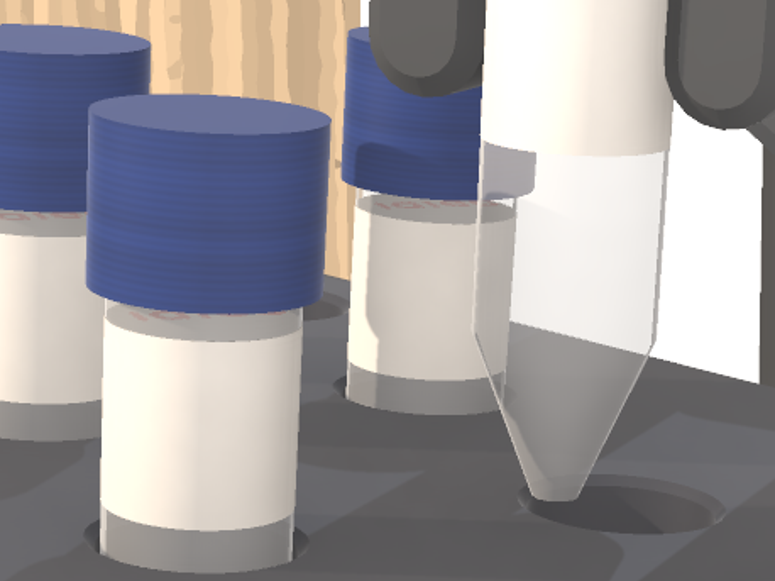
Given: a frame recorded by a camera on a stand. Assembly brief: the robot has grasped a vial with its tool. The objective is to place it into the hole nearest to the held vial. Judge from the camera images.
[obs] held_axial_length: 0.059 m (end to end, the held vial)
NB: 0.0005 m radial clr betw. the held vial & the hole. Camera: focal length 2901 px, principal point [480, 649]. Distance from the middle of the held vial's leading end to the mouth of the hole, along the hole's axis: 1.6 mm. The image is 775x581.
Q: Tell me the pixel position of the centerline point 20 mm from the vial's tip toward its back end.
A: [568, 253]

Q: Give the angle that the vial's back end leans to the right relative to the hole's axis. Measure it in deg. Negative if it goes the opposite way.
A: -1

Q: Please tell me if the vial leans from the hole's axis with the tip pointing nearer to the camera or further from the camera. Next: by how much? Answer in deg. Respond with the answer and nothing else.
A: 1° nearer

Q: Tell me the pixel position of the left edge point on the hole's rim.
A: [526, 495]

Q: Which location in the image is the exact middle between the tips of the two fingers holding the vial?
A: [567, 16]

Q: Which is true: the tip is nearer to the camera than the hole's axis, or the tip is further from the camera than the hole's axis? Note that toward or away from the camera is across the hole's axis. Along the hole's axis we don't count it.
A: nearer

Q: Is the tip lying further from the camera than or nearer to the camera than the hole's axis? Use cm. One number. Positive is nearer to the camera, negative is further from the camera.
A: 0.5

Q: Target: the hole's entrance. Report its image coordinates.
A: [621, 503]

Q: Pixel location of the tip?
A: [554, 495]

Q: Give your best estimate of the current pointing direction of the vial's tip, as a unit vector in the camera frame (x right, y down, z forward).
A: [-0.05, 0.95, 0.32]

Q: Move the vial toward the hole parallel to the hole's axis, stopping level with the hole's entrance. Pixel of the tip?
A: [553, 514]

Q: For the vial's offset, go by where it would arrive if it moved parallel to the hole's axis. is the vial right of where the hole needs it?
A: no

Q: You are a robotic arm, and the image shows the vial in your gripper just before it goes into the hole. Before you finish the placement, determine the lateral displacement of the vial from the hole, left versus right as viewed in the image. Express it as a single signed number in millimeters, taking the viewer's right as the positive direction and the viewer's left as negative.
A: -6 mm
